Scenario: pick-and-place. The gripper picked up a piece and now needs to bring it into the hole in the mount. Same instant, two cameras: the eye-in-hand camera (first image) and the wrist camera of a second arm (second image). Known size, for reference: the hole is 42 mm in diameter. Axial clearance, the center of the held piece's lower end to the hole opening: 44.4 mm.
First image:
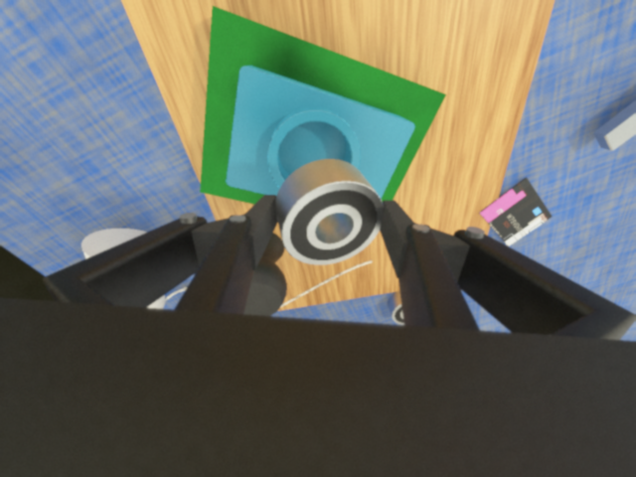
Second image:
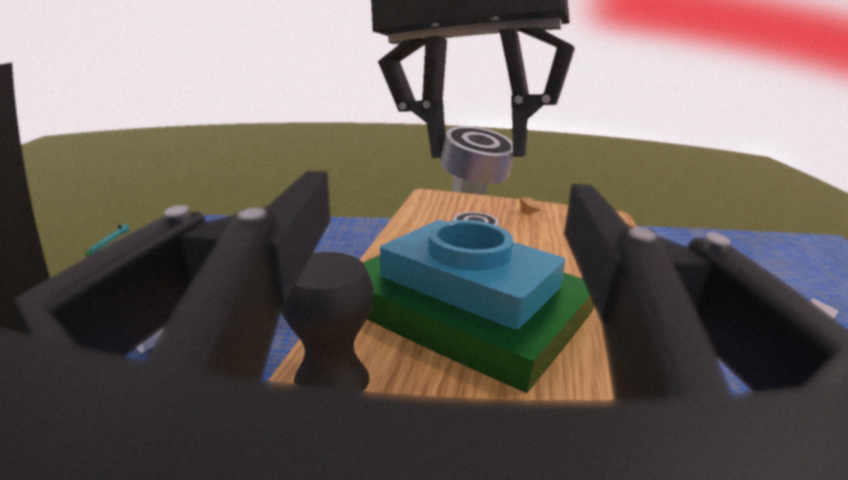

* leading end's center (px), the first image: (322, 203)
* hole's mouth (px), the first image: (314, 161)
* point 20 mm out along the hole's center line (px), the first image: (317, 174)
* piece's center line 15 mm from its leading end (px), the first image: (332, 225)
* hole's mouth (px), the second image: (471, 235)
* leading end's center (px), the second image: (475, 166)
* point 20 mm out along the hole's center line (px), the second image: (473, 204)
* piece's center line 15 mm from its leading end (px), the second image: (480, 143)
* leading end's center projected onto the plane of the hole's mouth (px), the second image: (469, 237)
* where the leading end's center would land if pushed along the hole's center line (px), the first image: (314, 167)
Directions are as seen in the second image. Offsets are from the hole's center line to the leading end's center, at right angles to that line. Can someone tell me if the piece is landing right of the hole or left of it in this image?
It's landing left of it.
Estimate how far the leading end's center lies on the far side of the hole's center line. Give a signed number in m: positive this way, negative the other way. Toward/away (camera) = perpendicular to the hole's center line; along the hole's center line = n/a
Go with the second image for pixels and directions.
-0.004
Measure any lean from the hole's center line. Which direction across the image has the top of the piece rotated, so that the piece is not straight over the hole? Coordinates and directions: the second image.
Right
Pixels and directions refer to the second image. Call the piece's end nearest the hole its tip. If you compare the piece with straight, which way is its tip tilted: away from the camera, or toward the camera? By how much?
Away from the camera, 10.0 degrees
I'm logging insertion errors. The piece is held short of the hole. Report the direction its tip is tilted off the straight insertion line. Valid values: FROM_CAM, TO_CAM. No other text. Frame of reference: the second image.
FROM_CAM
